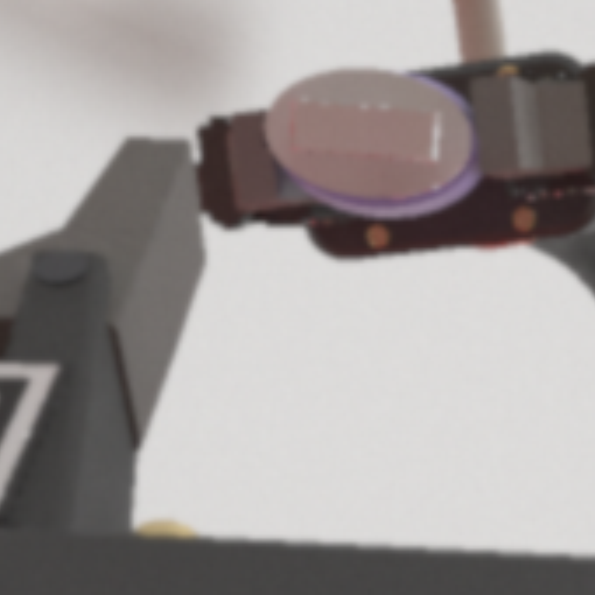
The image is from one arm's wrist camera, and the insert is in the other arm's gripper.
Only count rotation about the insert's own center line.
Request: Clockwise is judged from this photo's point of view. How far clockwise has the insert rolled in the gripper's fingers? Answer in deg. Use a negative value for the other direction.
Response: 11.8
